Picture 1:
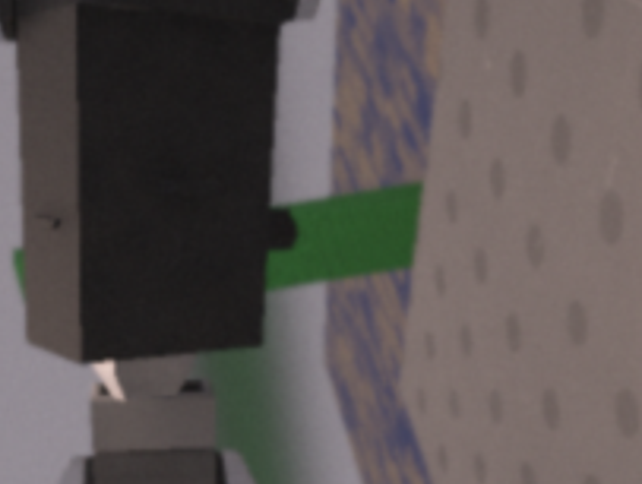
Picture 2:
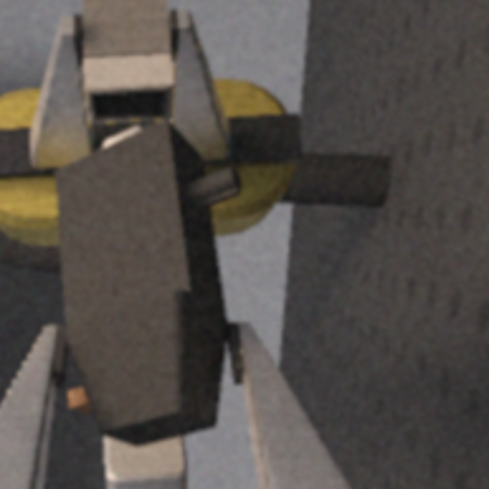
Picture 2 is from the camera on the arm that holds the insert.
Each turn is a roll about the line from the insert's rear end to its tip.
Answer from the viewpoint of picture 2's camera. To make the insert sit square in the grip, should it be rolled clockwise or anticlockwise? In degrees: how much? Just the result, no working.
30.1 degrees clockwise

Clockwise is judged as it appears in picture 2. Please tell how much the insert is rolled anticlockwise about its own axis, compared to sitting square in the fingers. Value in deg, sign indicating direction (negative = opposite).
30.1
